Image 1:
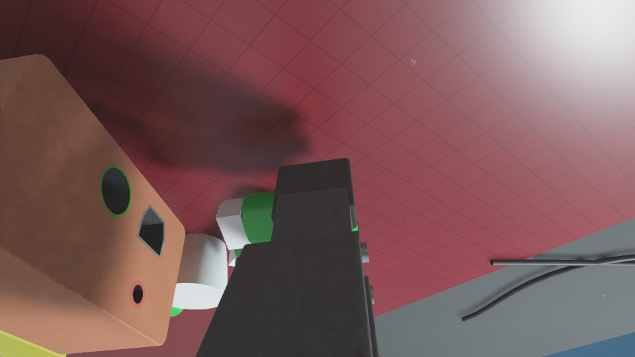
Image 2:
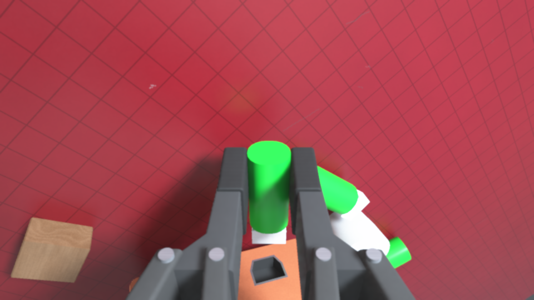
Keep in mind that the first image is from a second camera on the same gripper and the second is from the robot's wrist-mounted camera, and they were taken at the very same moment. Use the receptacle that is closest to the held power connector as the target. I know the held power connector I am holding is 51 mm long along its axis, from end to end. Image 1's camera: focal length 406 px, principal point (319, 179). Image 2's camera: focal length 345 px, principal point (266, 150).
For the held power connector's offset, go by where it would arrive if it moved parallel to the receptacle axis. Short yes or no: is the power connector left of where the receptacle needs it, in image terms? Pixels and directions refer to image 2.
No
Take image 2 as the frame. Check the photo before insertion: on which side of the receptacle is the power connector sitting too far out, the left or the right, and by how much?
The right, 0.8 mm
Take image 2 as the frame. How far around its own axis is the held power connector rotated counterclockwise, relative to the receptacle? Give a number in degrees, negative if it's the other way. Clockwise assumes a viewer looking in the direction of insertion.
-17
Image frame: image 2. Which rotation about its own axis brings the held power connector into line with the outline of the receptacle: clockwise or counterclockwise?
counterclockwise
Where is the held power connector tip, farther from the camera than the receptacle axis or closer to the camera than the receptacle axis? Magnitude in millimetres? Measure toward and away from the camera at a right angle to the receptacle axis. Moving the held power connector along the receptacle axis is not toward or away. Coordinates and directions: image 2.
farther, 0.6 mm
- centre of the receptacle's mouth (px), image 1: (153, 230)
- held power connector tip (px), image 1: (225, 222)
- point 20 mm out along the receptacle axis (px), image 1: (201, 224)
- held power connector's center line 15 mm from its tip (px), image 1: (262, 217)
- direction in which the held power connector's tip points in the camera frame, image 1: [-0.99, 0.14, 0.08]
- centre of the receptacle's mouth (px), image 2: (267, 269)
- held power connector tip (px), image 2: (268, 233)
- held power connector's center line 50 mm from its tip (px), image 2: (268, 154)
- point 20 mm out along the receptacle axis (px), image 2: (267, 245)
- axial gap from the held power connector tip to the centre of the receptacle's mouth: 29.1 mm
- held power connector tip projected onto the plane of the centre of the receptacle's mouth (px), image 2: (268, 268)
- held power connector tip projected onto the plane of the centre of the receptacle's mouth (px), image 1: (154, 230)
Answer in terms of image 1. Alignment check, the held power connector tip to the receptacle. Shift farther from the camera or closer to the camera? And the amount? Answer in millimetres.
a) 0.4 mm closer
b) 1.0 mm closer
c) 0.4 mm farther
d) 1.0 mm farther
b
